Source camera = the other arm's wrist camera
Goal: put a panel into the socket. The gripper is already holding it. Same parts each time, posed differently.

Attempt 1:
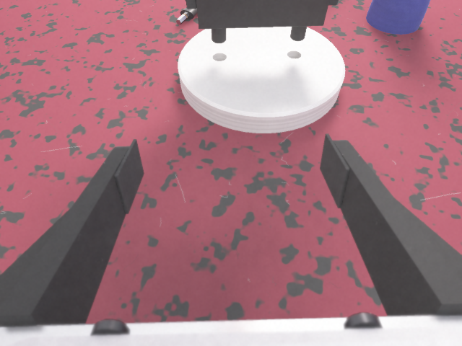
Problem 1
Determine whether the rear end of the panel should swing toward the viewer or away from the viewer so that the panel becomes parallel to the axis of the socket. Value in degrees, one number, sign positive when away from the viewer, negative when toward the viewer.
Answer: 0
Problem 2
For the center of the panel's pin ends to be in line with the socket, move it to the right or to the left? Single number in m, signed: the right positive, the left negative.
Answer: 0.0000
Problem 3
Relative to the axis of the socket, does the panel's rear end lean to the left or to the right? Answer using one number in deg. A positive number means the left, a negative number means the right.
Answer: 0
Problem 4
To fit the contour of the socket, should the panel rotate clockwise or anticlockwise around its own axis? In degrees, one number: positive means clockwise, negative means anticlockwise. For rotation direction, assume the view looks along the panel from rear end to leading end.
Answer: 0
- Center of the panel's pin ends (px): [258, 39]
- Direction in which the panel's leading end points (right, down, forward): [0.00, 0.60, 0.80]
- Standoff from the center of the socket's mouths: 0.0107 m

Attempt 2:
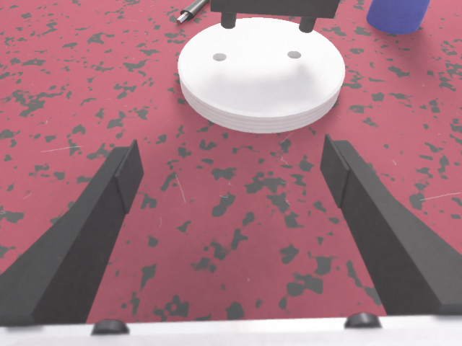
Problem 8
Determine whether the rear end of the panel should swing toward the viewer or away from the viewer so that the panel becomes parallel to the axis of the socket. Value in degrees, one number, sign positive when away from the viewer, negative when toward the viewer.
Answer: -1
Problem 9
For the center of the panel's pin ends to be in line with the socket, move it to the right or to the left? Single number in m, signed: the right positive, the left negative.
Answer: -0.0046
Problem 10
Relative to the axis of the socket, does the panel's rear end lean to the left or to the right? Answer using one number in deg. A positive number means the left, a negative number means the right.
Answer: -5
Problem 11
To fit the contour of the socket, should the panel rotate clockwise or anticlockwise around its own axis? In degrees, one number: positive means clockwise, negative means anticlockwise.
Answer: 1
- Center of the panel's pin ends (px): [267, 27]
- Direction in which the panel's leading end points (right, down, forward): [-0.09, 0.60, 0.80]
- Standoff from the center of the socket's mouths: 0.0151 m

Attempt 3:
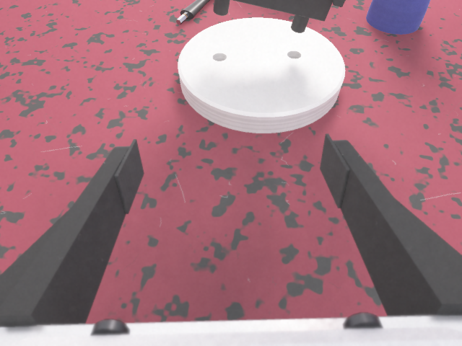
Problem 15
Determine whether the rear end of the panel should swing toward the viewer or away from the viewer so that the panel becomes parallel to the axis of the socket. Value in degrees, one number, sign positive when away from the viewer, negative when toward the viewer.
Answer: -2
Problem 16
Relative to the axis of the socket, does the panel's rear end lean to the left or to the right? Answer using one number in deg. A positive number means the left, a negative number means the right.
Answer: -10
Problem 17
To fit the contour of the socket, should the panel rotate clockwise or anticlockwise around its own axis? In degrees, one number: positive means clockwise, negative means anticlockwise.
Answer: -7
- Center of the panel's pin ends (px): [259, 21]
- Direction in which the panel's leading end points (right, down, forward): [-0.18, 0.60, 0.78]
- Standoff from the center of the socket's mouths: 0.0177 m

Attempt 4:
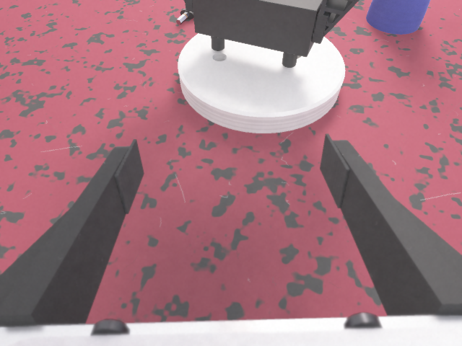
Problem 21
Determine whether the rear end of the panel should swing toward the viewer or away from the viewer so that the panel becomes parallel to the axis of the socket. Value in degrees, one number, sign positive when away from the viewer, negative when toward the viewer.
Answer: -2
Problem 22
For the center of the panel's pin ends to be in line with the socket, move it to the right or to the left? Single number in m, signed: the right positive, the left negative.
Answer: 0.0028
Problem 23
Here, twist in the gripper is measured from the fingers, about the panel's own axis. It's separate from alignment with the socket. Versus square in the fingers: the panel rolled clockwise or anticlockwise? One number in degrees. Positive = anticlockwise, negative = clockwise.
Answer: 0
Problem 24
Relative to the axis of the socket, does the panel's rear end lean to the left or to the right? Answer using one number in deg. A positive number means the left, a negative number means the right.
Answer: 0
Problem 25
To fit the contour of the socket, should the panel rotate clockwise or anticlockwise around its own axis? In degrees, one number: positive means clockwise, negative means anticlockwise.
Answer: -26
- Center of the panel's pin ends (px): [252, 55]
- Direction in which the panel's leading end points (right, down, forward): [-0.01, 0.63, 0.78]
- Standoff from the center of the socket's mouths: 0.0008 m

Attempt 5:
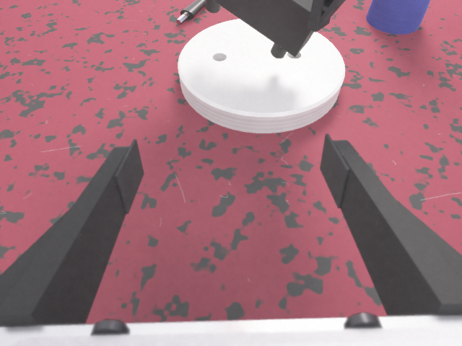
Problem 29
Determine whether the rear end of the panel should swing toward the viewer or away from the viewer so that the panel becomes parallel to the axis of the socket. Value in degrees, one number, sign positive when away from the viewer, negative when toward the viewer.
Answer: 10
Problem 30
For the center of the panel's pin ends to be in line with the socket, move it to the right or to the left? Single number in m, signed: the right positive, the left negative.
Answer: 0.0081
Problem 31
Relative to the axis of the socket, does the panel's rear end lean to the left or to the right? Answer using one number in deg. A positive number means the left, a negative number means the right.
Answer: -16
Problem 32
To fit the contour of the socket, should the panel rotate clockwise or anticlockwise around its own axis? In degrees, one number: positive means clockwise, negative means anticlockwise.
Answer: -34
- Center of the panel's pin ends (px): [244, 31]
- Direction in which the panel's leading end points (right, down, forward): [-0.25, 0.41, 0.87]
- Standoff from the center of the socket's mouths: 0.0154 m

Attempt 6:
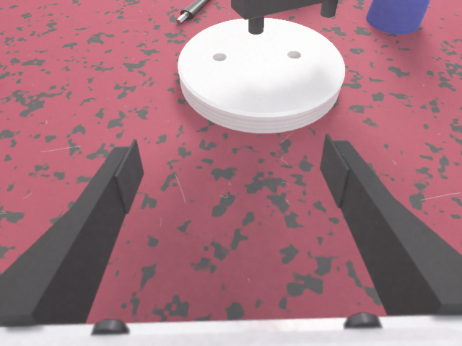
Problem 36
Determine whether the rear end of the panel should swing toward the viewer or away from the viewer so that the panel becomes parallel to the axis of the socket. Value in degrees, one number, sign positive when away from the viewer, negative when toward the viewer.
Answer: -4
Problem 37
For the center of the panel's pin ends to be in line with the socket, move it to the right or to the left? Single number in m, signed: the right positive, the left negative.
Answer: -0.0183
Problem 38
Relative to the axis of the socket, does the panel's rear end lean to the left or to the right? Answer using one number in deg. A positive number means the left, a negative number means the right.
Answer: 3
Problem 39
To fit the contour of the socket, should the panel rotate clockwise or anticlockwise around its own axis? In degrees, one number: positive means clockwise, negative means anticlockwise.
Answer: 20
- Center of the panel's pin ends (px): [292, 23]
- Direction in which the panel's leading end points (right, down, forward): [0.04, 0.65, 0.76]
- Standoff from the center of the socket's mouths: 0.0191 m

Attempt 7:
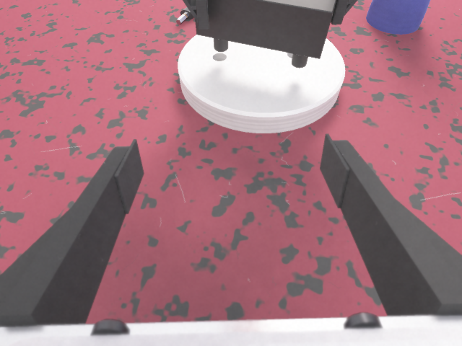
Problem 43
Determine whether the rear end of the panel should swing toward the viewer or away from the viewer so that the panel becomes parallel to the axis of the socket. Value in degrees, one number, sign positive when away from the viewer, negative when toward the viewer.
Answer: 3
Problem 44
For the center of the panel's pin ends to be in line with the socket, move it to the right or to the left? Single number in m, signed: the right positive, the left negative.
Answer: -0.0011
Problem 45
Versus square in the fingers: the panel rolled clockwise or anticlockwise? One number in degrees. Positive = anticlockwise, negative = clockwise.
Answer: -22
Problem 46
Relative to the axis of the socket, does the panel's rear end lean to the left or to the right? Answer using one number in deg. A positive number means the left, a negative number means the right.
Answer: 0
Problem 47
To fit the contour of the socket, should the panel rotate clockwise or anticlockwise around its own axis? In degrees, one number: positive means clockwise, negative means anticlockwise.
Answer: -22
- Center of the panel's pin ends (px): [259, 56]
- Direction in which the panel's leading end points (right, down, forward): [0.01, 0.55, 0.84]
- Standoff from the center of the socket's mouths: 0.0075 m

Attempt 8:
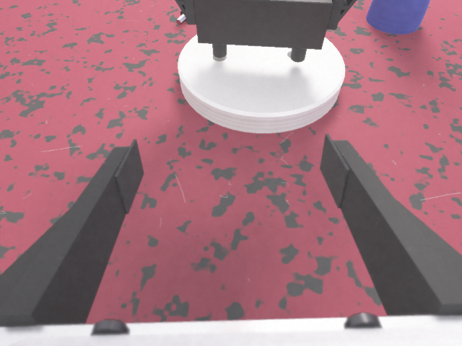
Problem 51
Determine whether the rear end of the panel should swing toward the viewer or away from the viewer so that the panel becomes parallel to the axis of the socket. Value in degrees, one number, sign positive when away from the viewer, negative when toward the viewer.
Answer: 0
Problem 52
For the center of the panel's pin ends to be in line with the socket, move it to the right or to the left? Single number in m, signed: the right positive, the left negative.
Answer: -0.0008
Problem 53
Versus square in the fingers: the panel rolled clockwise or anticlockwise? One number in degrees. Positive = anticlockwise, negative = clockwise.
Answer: -2
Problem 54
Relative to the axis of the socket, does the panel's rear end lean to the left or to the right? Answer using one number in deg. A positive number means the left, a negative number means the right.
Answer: 0
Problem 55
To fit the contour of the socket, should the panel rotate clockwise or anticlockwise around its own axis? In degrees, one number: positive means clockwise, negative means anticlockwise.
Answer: -9
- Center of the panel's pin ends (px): [258, 56]
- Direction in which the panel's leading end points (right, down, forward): [0.01, 0.60, 0.80]
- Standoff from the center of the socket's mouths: 0.0035 m
